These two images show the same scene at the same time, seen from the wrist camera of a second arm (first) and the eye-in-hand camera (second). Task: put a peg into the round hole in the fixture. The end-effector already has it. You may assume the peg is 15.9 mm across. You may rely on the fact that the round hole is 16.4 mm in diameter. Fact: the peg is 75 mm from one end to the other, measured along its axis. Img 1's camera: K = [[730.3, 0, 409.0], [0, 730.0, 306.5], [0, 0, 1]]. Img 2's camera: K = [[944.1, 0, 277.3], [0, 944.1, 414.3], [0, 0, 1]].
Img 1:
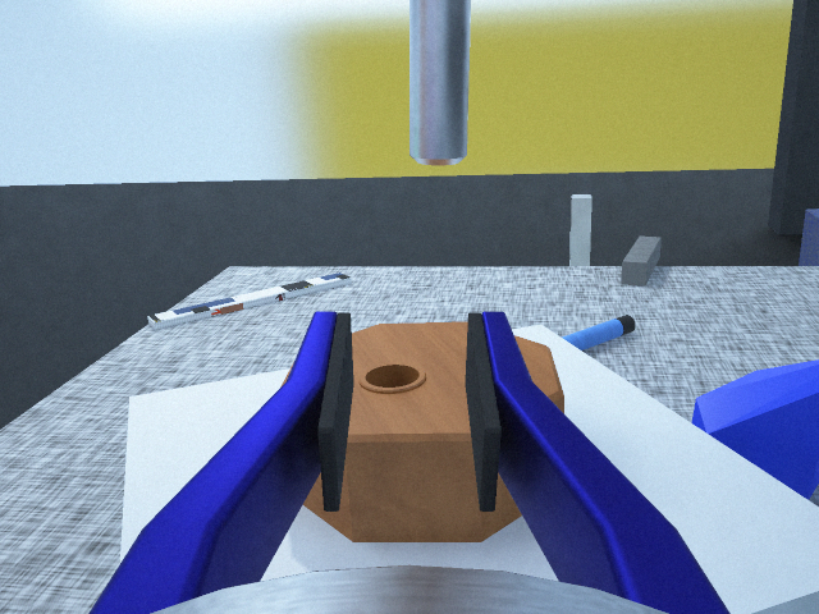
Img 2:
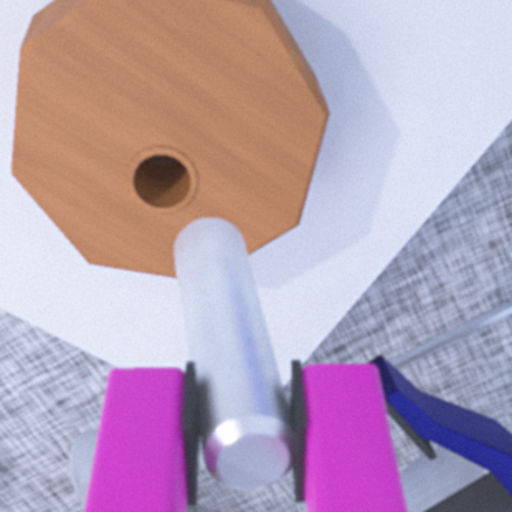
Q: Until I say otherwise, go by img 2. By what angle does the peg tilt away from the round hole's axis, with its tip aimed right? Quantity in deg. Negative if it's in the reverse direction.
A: -3
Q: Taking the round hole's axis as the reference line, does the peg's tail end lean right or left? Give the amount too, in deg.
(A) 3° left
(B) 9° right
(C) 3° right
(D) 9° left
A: C
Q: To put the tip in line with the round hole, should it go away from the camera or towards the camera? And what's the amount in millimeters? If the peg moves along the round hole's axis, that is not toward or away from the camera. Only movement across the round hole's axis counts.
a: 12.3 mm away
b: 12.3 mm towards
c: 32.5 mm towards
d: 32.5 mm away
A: a
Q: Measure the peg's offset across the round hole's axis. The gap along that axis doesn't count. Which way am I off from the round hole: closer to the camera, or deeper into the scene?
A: Closer to the camera.
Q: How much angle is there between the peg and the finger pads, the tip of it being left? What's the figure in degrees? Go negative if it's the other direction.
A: 7
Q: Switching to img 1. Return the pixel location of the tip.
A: [438, 161]
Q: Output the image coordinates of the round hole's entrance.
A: [392, 375]
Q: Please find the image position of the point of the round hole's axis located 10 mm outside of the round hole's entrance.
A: [390, 345]
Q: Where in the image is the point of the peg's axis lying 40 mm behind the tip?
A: [440, 5]
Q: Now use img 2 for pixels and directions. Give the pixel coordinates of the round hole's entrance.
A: [162, 181]
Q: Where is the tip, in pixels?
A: [208, 246]
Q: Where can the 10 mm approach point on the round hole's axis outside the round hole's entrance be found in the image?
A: [162, 196]
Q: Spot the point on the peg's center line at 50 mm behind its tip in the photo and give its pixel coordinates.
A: [235, 374]
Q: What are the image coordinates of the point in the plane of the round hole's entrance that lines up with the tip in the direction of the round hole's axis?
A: [200, 139]
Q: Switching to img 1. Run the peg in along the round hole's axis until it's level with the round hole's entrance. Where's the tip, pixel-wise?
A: [445, 368]
